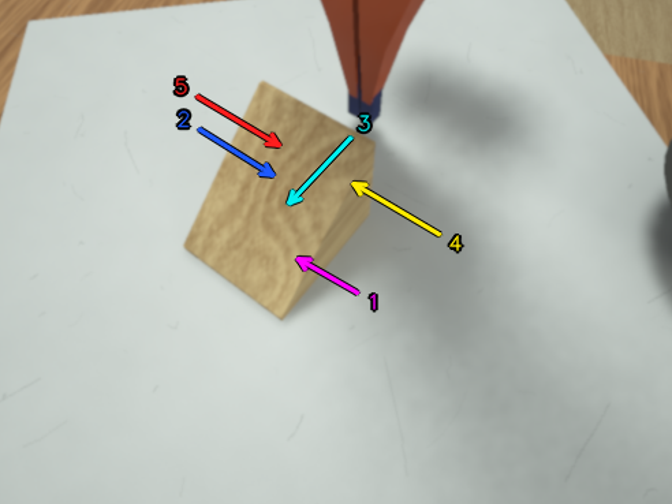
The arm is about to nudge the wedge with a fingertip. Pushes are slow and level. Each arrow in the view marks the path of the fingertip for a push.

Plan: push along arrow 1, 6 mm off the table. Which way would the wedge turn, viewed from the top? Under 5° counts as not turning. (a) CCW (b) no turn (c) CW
c
